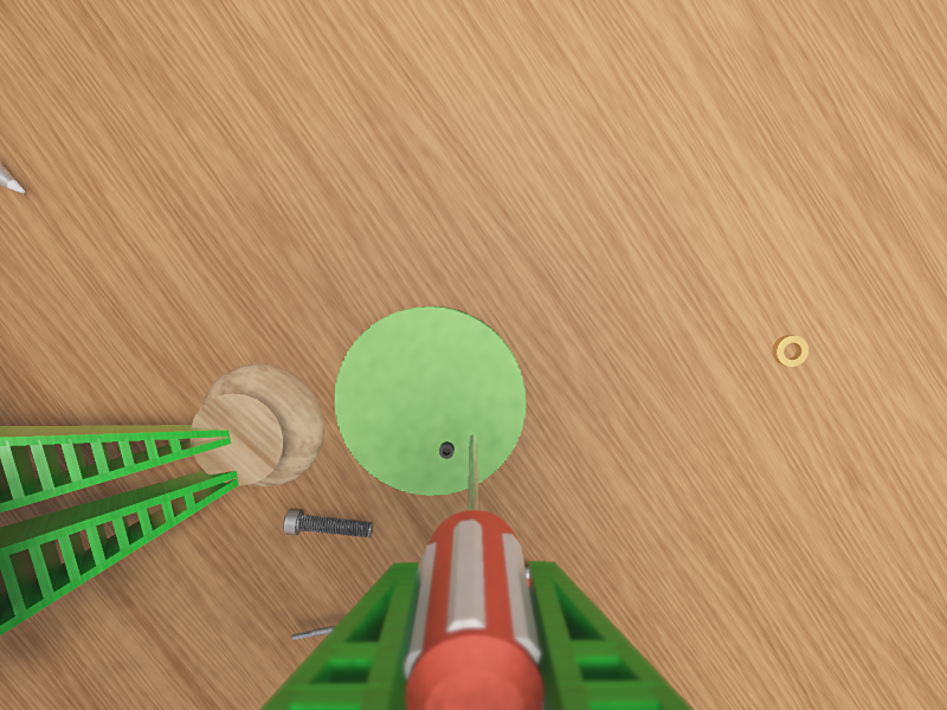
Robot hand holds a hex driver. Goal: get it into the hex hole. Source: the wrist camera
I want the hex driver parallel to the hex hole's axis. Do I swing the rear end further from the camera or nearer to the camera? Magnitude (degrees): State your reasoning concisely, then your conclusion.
If it were straight, the hex driver would be seen about 15° from end-on
It's seen about 18° from end-on
Its rear end leans 18 - 15 = 3° further from the camera, so its tip points nearer to the camera
Answer: 3 degrees nearer
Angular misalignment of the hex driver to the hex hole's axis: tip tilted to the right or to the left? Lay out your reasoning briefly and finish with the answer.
Tip at (473, 437)
50 mm back along its center line: (473, 492)
If it were straight, that would be at (467, 484)
The difference has a component of 7.9 px to the right
At about 3.53 px/mm, that's 7.9 / 3.53 = 2.2 mm
Its rear end leans asin(2.2 / 50) = 3° that way, so its tip points to the left
Answer: left
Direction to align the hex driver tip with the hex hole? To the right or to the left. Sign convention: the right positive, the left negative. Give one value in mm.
-9.6
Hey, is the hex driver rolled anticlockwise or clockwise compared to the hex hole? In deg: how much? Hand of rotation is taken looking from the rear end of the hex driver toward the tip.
Unclear from this view: somewhere between 16 degrees clockwise and 25 degrees anticlockwise. I'd look again from closer, or from another side.
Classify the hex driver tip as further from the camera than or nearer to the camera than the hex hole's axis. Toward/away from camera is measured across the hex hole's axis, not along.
nearer
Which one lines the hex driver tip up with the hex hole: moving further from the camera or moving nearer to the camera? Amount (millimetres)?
18.3 mm further
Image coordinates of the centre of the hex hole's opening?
(446, 451)
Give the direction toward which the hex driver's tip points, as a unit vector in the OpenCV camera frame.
[-0.01, -0.17, 0.99]
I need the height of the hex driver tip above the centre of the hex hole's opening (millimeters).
35.0
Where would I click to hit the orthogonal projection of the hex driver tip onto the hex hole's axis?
(438, 478)
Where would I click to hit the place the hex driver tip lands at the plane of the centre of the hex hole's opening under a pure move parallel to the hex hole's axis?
(476, 417)
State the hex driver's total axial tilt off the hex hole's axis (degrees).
3
